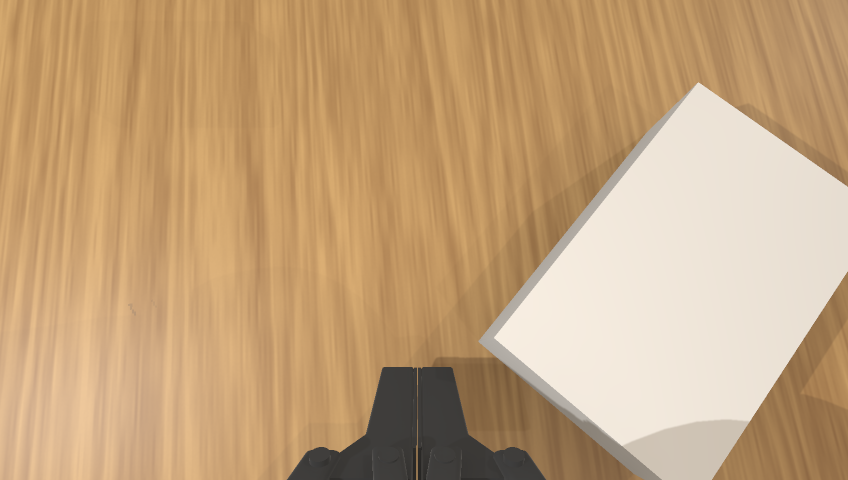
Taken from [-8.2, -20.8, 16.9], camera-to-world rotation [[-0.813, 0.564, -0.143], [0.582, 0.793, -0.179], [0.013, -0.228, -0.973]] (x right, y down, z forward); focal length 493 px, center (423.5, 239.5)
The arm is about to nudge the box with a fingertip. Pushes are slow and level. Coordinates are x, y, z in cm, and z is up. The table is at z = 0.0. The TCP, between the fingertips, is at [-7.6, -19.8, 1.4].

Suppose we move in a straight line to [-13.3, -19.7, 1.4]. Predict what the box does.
It slides, and turns clockwise by about 15° (seen from above).

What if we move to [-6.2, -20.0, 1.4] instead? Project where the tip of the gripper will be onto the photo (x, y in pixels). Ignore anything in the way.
[376, 416]

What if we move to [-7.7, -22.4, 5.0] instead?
[361, 312]

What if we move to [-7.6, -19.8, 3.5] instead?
[417, 401]

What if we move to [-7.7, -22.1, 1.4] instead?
[378, 330]
